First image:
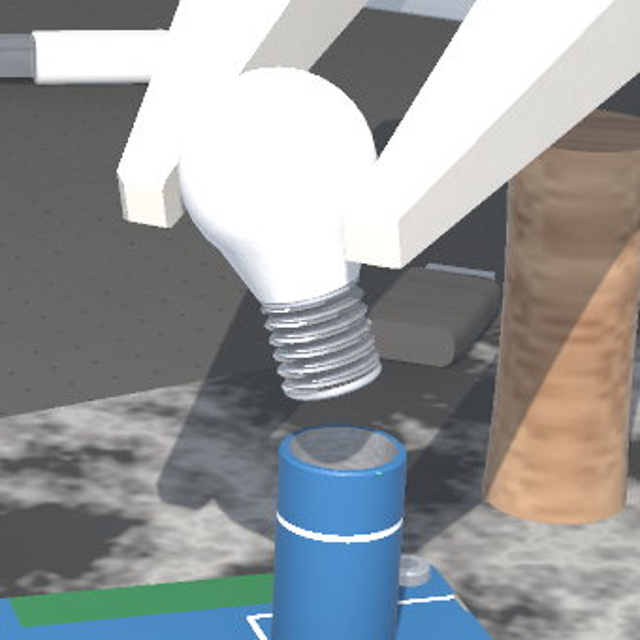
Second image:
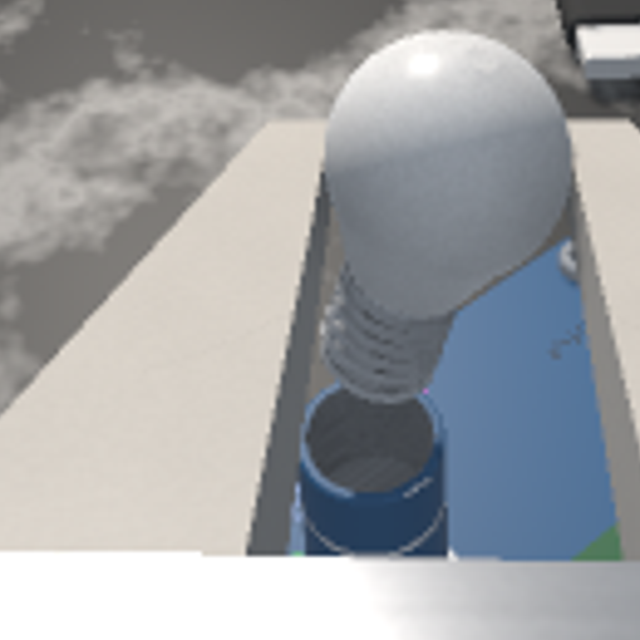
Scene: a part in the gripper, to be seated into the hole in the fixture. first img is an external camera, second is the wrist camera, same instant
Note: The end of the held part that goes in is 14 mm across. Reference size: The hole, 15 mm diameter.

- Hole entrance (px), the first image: (343, 448)
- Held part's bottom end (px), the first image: (333, 382)
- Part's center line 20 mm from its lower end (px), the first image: (296, 241)
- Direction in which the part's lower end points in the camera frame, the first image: [0.24, 0.91, 0.35]
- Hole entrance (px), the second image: (369, 434)
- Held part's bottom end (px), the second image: (375, 355)
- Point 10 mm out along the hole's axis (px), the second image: (366, 376)
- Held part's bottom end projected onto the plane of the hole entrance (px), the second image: (378, 416)
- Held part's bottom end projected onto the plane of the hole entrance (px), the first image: (329, 453)
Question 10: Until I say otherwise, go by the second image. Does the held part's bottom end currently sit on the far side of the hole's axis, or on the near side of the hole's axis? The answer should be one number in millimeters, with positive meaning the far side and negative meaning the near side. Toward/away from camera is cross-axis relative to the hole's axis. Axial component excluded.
+2.5
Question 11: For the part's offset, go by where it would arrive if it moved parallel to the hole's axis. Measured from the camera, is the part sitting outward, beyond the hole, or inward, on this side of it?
Outward
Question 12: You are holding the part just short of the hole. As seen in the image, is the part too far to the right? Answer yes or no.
Yes
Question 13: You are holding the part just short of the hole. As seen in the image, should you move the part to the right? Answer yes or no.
No
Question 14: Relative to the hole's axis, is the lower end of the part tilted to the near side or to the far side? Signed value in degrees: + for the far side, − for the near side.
-2
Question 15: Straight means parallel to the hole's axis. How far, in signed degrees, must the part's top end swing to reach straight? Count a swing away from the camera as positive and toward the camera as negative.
-2°
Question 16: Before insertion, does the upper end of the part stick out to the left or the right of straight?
right
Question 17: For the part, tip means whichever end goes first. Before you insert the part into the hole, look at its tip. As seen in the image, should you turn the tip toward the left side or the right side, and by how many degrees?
The right side, 17 degrees
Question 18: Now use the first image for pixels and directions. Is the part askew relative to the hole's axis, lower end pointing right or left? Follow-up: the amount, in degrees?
17° right
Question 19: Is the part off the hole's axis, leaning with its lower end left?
No
